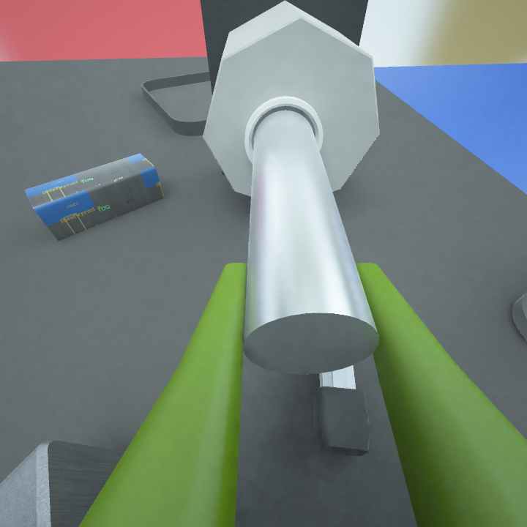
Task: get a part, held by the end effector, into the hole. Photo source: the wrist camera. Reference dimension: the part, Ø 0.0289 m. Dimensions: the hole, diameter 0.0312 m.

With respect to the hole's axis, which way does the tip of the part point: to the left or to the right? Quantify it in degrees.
right, 2°
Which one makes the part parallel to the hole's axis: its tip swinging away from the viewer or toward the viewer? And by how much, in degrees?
toward, 1°
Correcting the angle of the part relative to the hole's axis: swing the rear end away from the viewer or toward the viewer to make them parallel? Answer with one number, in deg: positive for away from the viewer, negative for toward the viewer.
1
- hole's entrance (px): [283, 142]
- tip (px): [283, 143]
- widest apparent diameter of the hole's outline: 67 px
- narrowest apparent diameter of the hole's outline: 62 px
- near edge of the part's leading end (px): [277, 111]
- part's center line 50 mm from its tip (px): [291, 203]
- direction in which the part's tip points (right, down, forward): [0.00, -0.73, 0.68]
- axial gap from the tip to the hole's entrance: 0.7 mm
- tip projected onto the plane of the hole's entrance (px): [283, 142]
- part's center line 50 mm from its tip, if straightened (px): [296, 204]
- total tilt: 2°
